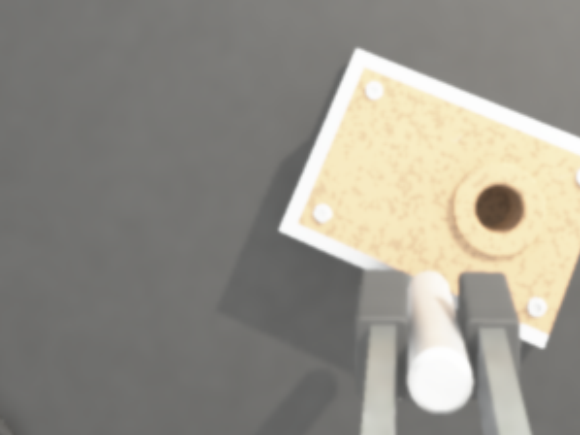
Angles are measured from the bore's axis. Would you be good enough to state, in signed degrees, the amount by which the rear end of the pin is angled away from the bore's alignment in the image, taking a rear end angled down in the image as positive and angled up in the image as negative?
+4°
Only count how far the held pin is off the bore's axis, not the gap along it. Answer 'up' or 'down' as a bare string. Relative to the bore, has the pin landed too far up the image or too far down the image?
down
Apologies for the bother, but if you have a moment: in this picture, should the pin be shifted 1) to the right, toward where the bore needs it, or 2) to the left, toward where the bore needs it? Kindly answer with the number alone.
1
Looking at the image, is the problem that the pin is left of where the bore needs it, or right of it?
It's left of it.
